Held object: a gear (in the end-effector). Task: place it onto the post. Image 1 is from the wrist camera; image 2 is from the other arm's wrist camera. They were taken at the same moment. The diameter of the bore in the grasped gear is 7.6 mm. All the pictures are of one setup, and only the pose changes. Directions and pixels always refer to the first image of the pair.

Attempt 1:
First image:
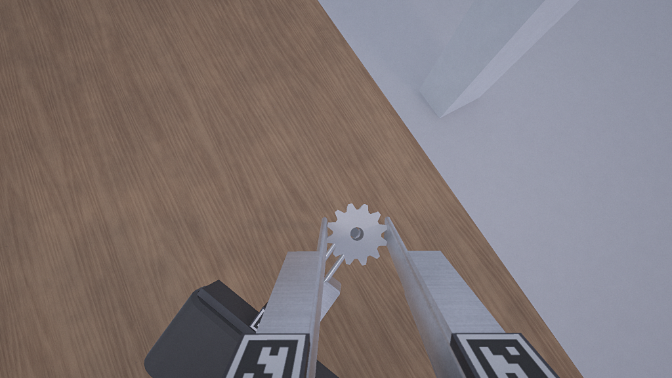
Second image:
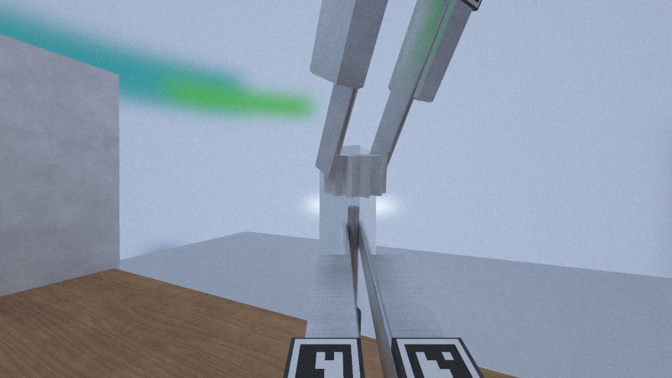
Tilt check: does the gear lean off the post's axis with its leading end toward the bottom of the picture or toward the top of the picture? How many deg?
0 degrees
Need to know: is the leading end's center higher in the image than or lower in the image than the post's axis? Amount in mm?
0.0 mm
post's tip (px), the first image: [353, 231]
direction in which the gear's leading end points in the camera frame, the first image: [0.01, 0.14, 0.99]
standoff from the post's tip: 9.1 mm

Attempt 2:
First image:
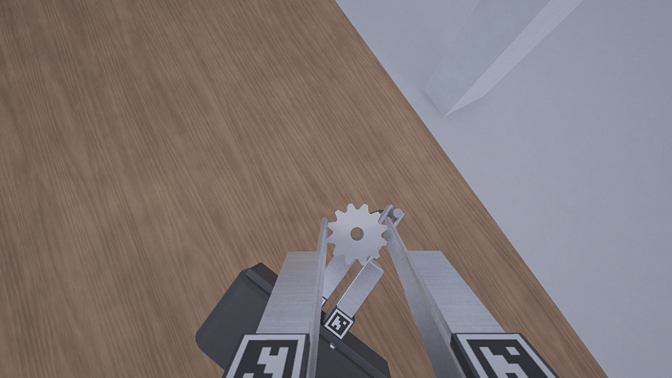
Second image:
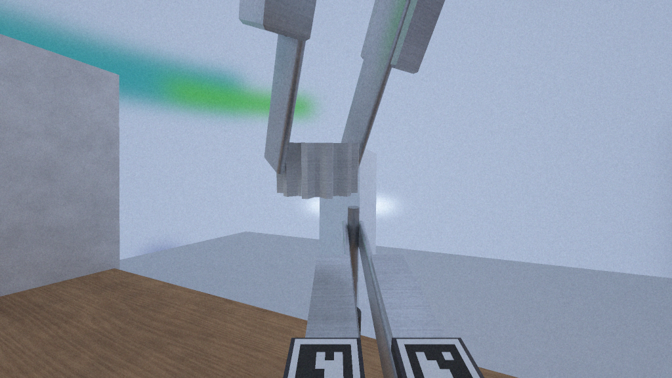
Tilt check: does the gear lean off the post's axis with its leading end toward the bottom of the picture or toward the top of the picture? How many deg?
0 degrees
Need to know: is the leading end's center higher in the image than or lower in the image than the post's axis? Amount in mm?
lower, 13.1 mm
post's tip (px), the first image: [397, 213]
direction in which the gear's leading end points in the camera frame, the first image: [0.01, 0.14, 0.99]
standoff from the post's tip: 15.0 mm

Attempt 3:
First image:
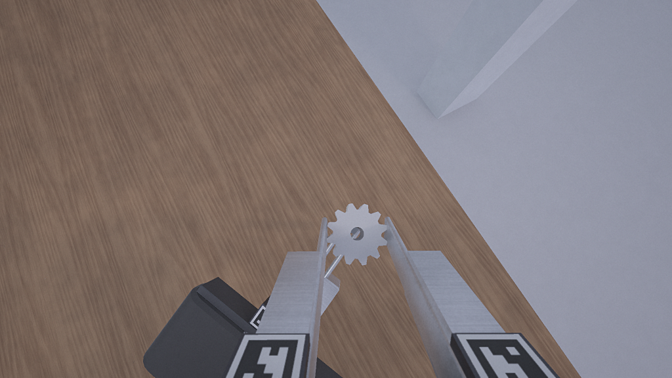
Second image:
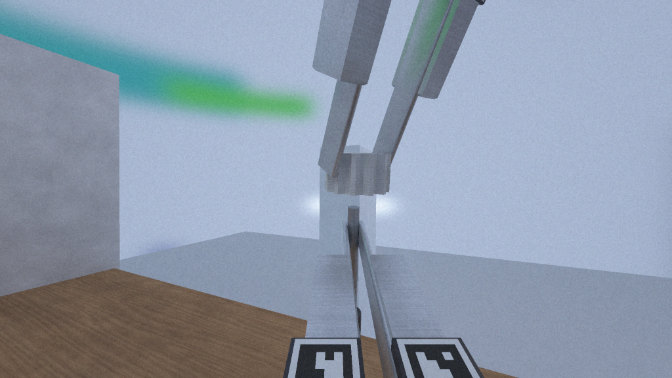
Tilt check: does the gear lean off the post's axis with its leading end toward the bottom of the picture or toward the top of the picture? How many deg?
0 degrees
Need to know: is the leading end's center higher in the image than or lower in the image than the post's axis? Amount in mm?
lower, 2.4 mm
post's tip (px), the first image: [353, 228]
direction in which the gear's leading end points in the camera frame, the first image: [-0.01, 0.15, 0.99]
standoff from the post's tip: 10.2 mm

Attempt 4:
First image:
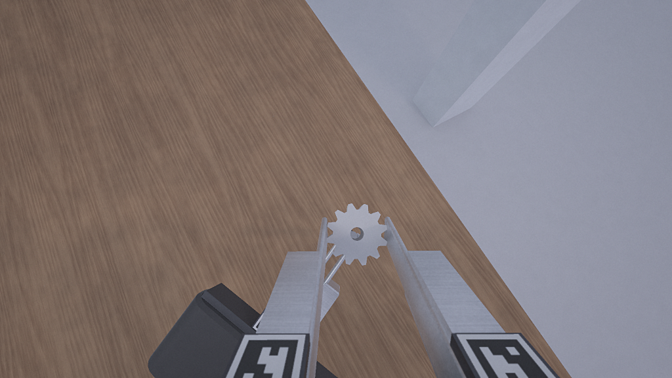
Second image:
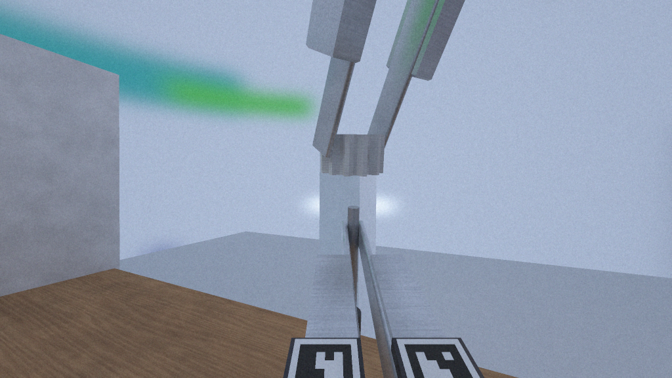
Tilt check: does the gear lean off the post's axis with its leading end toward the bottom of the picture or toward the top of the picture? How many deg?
up, 2 degrees
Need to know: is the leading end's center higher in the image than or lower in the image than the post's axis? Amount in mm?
higher, 2.5 mm
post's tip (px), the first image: [352, 235]
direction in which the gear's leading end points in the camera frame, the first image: [0.01, 0.14, 0.99]
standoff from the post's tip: 20.0 mm

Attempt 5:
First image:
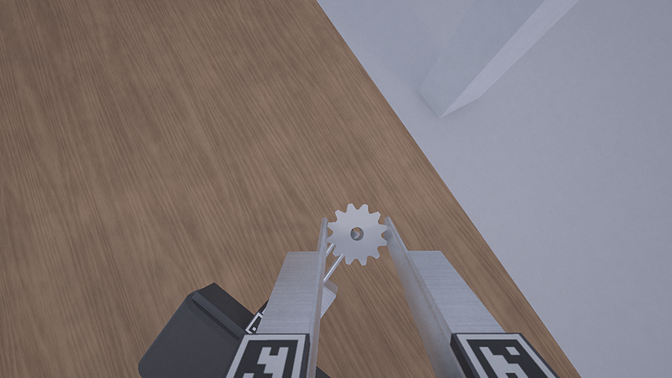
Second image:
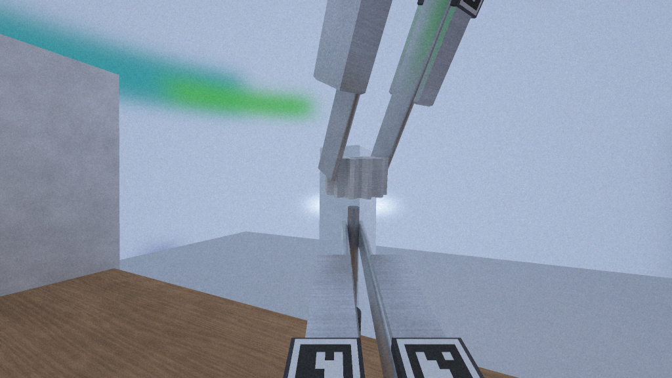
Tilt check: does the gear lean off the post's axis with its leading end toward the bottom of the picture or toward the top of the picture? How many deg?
0 degrees
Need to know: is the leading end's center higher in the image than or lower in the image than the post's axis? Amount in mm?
higher, 1.8 mm
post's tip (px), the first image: [349, 234]
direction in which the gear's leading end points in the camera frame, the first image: [0.01, 0.14, 0.99]
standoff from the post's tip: 7.6 mm

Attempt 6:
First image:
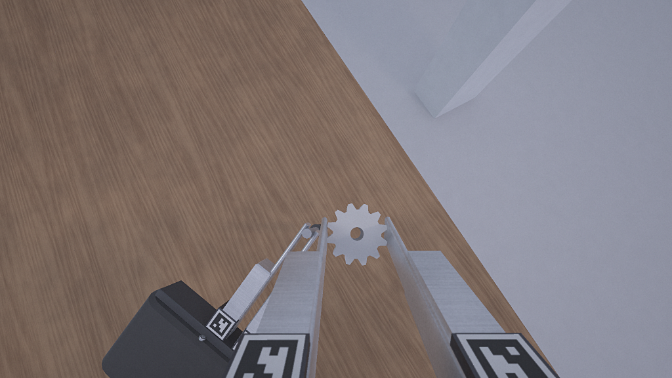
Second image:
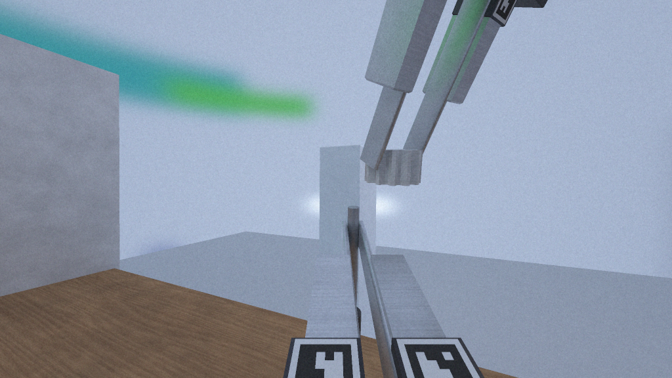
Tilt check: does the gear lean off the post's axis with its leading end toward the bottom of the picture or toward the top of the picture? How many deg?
0 degrees
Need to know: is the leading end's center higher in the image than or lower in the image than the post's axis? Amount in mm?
higher, 1.2 mm
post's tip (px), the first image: [306, 233]
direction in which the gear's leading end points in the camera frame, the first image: [0.01, 0.14, 0.99]
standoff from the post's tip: 11.8 mm
